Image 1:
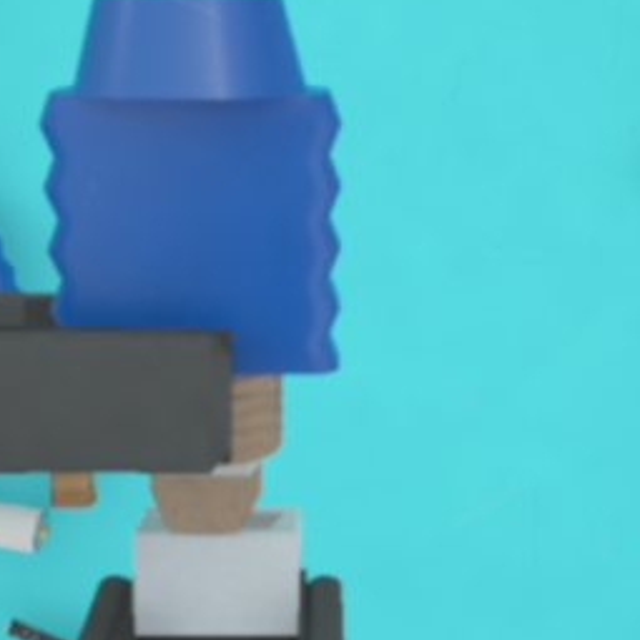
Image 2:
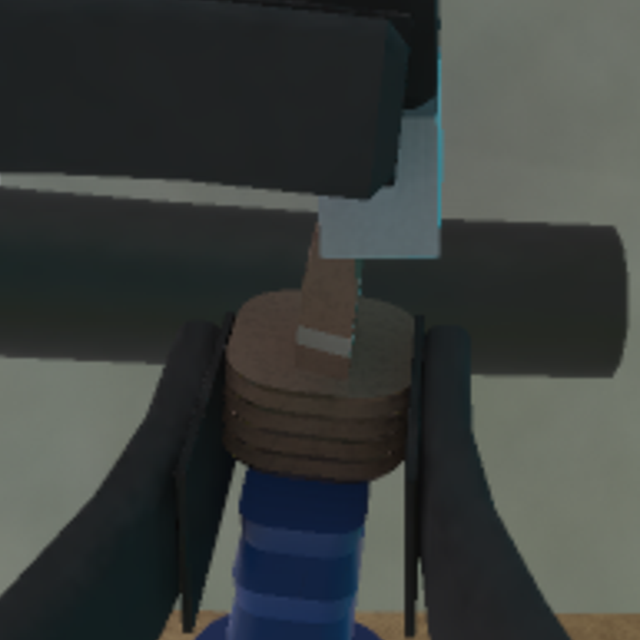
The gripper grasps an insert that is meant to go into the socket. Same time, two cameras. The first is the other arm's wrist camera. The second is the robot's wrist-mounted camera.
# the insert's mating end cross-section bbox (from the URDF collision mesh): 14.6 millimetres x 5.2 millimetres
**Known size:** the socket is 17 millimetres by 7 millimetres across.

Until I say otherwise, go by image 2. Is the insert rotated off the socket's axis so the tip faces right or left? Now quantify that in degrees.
7.5 deg right
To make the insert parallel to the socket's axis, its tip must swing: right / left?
Left
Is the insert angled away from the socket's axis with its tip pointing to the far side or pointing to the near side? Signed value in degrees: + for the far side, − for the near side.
-0.8
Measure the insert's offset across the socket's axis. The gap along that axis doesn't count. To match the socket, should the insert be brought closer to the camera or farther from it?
Farther
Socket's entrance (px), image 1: (219, 518)
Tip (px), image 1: (205, 527)
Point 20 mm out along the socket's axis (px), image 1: (216, 369)
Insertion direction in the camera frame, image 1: [0.00, 0.99, 0.16]
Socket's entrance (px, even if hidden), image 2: (385, 213)
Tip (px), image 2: (339, 223)
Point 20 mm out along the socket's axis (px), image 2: (390, 395)
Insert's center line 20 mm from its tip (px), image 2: (319, 404)
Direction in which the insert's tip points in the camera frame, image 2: [0.11, -0.95, -0.28]
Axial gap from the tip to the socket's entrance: 0.4 mm
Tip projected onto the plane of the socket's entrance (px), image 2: (338, 219)
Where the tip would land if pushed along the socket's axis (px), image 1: (205, 530)
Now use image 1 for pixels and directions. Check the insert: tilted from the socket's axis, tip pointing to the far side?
Yes
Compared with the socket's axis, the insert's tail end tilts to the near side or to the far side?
Near side
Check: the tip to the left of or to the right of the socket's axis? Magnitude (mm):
1.8 mm left
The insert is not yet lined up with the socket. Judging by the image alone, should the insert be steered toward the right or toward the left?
Toward the right
